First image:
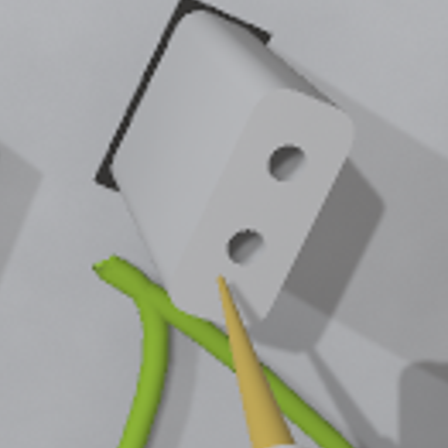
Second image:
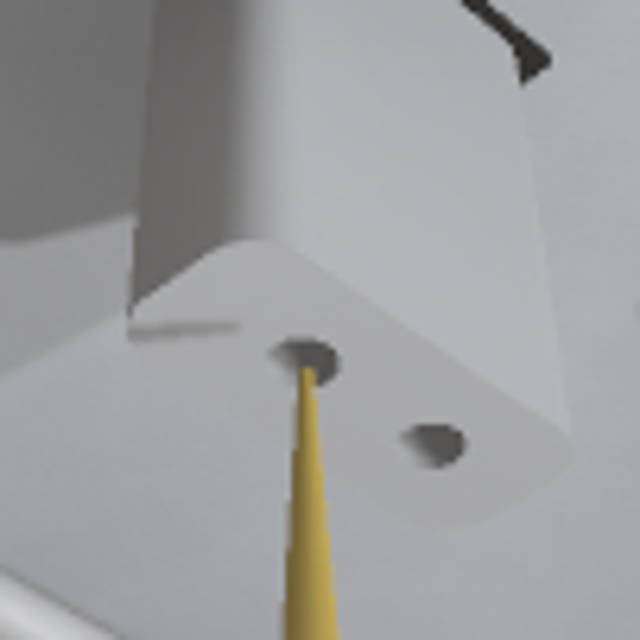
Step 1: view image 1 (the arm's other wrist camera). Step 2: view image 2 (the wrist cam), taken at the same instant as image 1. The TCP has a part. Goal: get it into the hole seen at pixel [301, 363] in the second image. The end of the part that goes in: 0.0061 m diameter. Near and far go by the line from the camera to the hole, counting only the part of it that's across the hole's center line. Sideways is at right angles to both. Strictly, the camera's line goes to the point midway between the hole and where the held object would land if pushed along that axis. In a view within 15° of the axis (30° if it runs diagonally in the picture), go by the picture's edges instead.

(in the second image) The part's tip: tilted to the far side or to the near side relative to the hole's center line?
far side
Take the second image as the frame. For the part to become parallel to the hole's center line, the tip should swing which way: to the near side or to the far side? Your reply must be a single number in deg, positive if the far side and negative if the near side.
-7.4
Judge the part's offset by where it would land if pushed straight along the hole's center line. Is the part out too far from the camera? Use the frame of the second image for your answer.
No
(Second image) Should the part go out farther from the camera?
Yes
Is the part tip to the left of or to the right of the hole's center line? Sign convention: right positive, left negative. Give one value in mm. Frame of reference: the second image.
0
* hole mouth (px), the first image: [246, 247]
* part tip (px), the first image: [220, 278]
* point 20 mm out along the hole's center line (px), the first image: [282, 298]
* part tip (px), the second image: [305, 371]
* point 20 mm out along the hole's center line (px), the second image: [305, 538]
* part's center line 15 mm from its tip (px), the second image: [307, 492]
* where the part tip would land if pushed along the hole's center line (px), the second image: [304, 313]
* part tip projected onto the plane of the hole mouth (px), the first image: [210, 261]
